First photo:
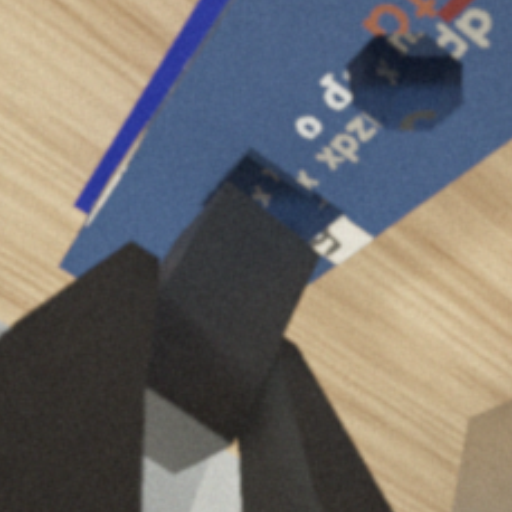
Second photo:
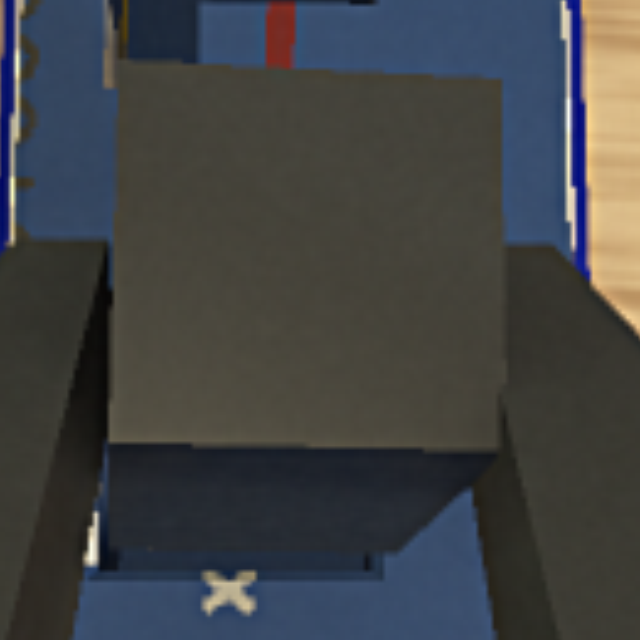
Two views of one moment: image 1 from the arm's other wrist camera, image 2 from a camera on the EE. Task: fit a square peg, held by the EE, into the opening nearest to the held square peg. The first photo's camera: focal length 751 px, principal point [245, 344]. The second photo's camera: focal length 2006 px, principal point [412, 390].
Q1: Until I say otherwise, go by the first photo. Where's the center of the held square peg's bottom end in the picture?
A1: [246, 245]
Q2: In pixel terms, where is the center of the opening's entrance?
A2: [268, 212]
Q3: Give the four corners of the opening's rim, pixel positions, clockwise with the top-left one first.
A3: [250, 150], [344, 216], [284, 264], [198, 208]
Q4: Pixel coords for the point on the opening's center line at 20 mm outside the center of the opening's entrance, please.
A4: [242, 275]
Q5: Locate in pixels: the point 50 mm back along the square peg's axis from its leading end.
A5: [149, 420]
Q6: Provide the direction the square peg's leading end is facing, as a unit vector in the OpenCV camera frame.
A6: [0.37, -0.75, 0.55]
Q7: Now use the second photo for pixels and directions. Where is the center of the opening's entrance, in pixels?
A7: [237, 434]
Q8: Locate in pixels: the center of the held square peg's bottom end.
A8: [255, 409]
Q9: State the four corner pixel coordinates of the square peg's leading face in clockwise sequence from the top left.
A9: [114, 266], [395, 276], [397, 553], [107, 549]
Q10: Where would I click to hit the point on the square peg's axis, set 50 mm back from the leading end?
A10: [309, 259]
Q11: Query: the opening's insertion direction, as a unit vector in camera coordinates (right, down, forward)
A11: [-0.06, 0.23, 0.97]
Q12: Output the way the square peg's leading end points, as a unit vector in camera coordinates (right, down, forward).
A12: [-0.15, 0.21, 0.97]
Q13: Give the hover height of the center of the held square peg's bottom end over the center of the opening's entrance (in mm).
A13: 12 mm
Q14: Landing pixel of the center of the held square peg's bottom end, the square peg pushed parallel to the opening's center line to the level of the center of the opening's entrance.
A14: [257, 437]
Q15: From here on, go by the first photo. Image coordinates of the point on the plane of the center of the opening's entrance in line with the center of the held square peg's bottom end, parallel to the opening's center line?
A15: [262, 207]
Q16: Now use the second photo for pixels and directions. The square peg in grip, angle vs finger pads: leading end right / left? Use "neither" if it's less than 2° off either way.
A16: left
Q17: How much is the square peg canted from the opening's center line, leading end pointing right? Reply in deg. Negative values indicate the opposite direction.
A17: -5
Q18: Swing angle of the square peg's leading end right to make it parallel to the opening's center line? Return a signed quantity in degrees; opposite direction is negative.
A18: +5
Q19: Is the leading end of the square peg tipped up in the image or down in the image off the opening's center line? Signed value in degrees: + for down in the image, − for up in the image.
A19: -1
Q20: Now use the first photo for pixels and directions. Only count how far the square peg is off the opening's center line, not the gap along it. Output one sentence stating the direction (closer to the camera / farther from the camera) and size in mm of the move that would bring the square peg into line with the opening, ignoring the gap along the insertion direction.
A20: Move it 1 mm farther from the camera.
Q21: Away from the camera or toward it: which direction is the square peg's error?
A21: Toward the camera.
